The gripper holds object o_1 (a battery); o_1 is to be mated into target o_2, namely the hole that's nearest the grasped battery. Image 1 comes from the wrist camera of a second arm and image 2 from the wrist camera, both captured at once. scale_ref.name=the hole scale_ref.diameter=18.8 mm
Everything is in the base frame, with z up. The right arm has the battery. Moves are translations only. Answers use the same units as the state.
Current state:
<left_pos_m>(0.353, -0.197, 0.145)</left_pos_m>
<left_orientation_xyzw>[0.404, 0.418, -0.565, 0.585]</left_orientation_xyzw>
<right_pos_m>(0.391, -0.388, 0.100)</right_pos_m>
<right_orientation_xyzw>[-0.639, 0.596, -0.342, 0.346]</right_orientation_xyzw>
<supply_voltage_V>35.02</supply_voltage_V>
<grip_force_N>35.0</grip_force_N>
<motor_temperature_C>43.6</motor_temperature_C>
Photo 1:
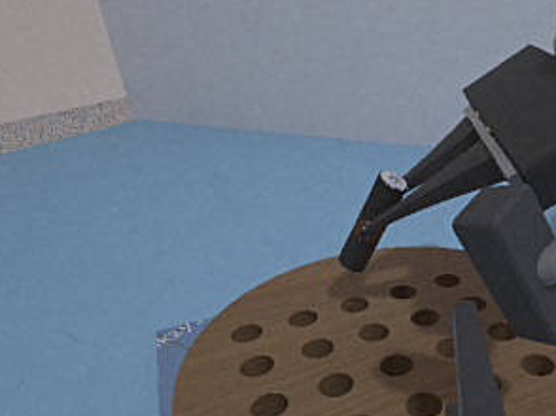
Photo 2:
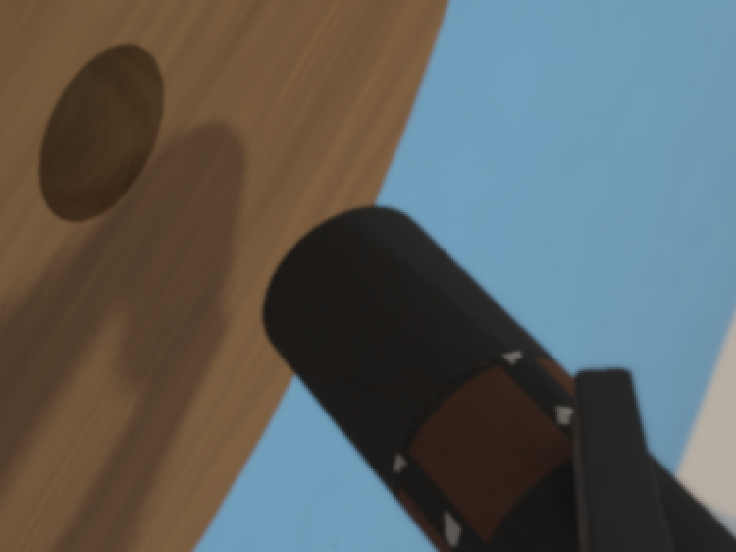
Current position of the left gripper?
(0.353, -0.197, 0.145)
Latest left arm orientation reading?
[0.404, 0.418, -0.565, 0.585]
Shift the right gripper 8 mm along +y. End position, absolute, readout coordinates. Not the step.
(0.391, -0.380, 0.100)
